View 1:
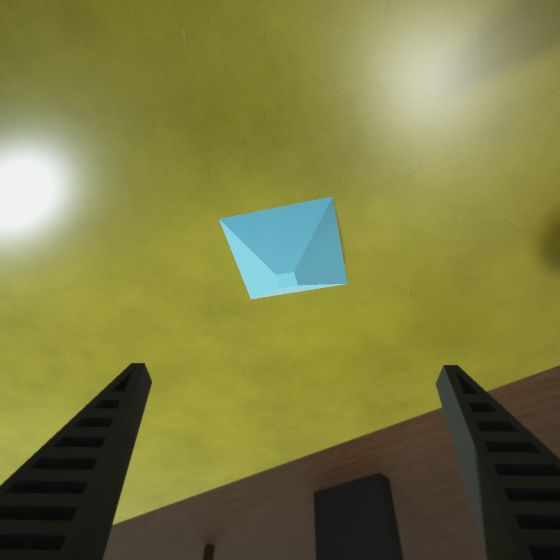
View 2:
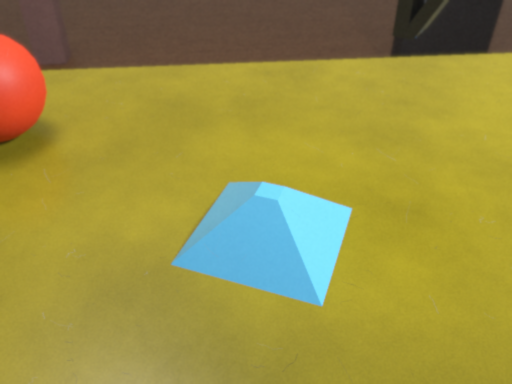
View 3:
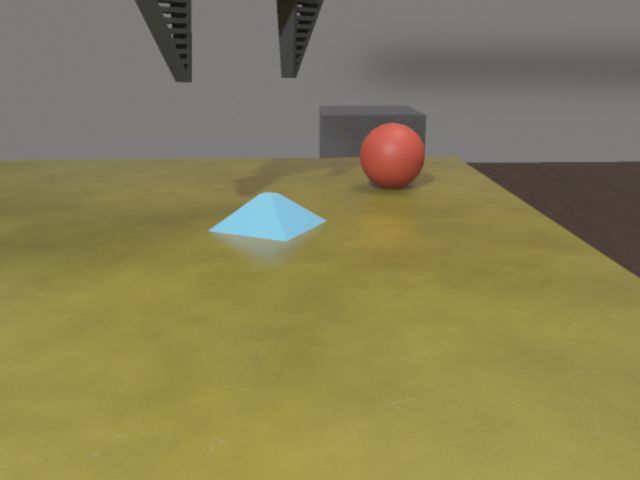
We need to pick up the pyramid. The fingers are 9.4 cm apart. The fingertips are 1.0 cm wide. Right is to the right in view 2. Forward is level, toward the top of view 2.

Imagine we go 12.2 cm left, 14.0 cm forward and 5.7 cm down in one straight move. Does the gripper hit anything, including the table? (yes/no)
no
